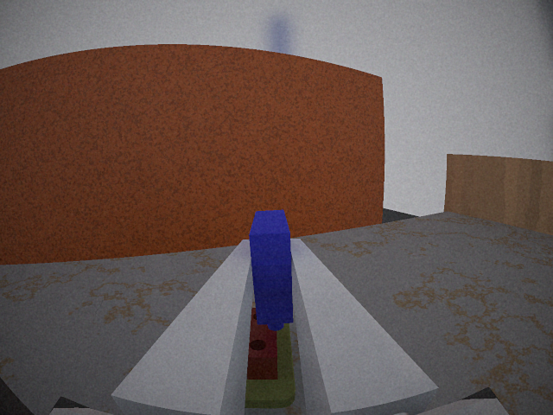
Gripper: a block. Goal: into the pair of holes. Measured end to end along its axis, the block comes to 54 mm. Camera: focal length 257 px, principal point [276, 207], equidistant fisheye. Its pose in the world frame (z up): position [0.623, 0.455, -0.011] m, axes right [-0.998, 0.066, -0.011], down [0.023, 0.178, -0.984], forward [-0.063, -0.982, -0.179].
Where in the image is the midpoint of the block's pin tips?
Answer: [275, 312]

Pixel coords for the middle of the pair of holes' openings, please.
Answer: [259, 329]

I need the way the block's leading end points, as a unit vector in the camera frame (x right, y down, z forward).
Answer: [0.05, 0.98, 0.18]

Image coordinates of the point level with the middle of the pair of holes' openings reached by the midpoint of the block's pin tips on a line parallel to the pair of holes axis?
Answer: [275, 328]

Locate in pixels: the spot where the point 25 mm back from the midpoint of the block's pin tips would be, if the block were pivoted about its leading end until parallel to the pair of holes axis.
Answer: [274, 273]

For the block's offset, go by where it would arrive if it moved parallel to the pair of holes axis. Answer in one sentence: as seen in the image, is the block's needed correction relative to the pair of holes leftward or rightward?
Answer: Its needed correction is leftward.

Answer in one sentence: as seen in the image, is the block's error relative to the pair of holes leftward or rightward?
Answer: Its error is rightward.

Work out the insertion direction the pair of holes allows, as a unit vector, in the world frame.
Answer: [0.00, 0.00, -1.00]

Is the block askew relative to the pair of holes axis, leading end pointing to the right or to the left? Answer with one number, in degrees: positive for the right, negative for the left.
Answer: +2.2

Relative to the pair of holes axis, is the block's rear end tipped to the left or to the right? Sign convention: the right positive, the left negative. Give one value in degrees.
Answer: -2.2

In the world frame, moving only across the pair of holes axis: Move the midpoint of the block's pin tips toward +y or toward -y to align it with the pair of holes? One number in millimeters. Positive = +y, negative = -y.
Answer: 0

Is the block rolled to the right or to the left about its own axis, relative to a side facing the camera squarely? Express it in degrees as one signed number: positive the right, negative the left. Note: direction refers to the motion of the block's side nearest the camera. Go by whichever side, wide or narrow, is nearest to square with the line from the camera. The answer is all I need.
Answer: -0.8

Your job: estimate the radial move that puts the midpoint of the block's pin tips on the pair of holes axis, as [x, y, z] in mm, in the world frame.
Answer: [9.6, 0.5, 0.0]

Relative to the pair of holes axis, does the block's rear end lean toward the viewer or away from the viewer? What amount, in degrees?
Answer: 0.2 deg away

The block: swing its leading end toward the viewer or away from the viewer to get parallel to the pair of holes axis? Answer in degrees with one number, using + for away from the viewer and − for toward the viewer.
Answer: +0.2
